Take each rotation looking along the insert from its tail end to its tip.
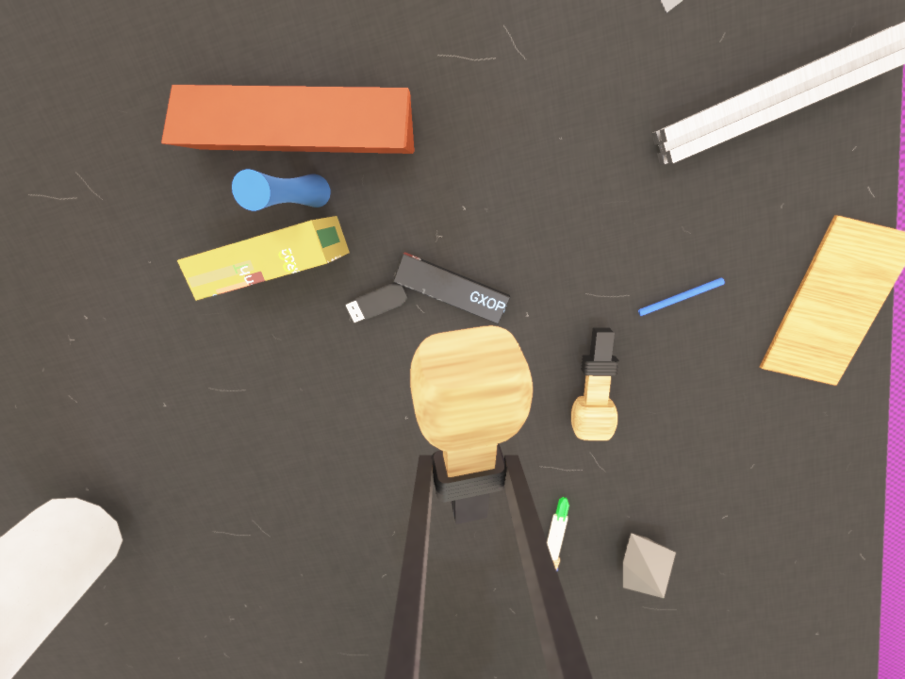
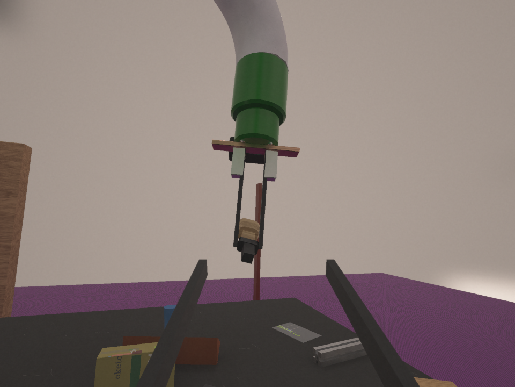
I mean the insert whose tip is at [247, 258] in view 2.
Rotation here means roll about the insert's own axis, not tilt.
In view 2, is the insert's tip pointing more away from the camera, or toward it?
toward

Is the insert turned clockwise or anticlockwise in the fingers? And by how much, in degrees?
12° anticlockwise

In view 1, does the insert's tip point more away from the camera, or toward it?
away
